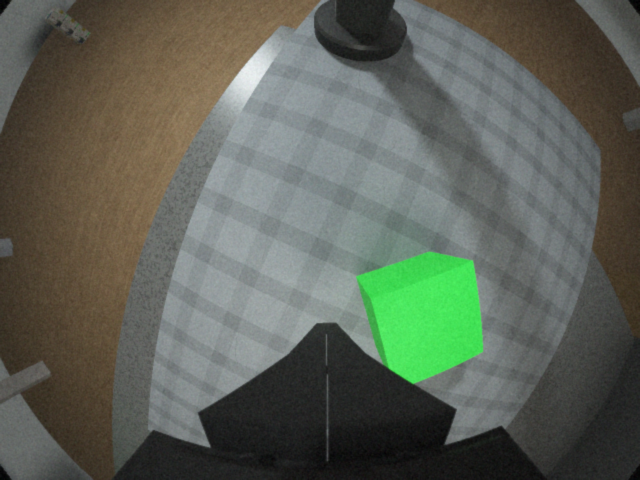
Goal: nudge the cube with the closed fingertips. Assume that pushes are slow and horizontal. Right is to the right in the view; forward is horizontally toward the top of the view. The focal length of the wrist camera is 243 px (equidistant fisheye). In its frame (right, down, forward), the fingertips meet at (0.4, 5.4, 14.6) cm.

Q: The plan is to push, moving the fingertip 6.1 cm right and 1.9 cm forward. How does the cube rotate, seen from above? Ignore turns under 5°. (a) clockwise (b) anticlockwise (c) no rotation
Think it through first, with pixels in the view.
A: The push goes from (326, 326) to (421, 295).
In the view, it goes mostly right.
The center of mass is at (417, 313). Projected to the push's height, it's at (422, 318).
The push's line passes above the center of mass.
Pushing right, above the center of mass, turns it clockwise.
Answer: a

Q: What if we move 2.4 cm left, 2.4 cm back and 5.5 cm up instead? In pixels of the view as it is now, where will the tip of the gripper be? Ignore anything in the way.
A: (274, 411)

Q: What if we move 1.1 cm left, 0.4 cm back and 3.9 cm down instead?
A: (311, 312)

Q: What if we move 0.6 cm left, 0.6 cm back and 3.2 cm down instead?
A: (317, 317)

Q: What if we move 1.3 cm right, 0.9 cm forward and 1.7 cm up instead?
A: (349, 322)
